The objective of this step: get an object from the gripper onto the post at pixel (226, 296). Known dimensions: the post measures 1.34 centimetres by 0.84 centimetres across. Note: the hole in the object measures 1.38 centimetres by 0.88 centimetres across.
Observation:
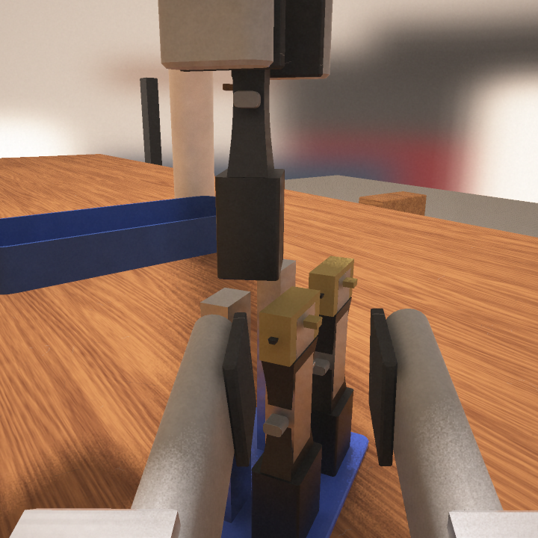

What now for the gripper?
Roll the object 19.6 degrees clockwise, as seen from its upper end. Shift the object 6.9 mm left and 9.8 mm farther from the camera. Then guide it straight on.

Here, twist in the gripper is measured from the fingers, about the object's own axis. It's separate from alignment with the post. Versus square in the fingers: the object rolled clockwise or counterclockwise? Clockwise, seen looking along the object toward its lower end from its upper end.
Counterclockwise

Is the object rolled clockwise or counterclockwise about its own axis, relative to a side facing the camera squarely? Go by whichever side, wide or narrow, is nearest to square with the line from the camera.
Clockwise
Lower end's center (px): (252, 268)
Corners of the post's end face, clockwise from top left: (200, 302), (224, 287), (250, 291), (227, 307)
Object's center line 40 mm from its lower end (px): (252, 100)
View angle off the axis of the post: 69.8 degrees
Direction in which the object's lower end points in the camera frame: [-0.01, 0.96, 0.29]
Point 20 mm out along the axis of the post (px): (224, 225)
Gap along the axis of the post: 11.2 mm
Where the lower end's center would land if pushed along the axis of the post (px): (252, 309)
